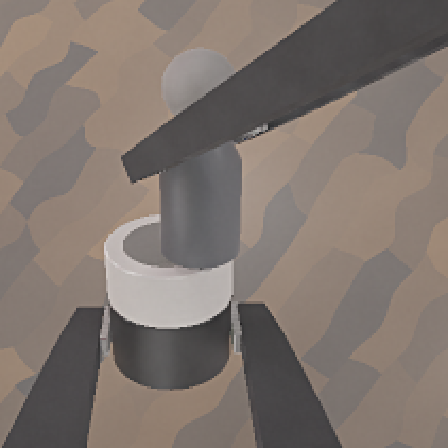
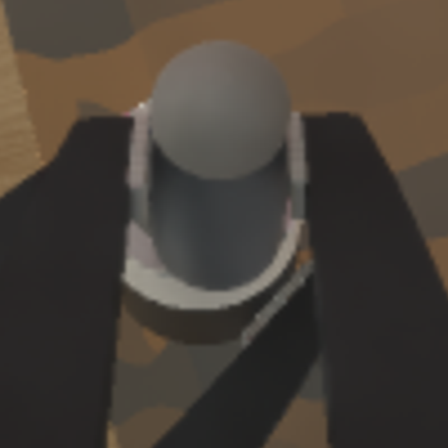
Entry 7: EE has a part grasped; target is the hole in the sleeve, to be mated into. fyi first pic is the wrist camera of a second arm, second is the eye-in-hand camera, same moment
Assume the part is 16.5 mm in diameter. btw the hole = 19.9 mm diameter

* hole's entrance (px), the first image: [168, 242]
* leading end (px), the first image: [200, 250]
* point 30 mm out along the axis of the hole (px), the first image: [164, 111]
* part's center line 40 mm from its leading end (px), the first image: [199, 63]
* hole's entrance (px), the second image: [197, 180]
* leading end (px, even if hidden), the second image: [216, 232]
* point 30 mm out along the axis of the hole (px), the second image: [190, 77]
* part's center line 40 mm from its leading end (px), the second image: [221, 90]
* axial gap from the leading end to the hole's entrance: 0.4 mm
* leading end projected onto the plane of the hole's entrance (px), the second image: [217, 233]
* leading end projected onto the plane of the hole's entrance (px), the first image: [200, 251]
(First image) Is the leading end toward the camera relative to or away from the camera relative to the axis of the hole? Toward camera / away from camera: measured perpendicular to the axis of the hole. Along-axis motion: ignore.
toward
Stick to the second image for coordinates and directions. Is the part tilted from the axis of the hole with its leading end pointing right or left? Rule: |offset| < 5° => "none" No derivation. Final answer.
none
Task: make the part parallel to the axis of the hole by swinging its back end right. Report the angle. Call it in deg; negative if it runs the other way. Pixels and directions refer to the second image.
-1
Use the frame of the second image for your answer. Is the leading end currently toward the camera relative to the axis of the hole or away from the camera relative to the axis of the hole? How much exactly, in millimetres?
toward, 7.6 mm
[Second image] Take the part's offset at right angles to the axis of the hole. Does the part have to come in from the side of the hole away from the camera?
No
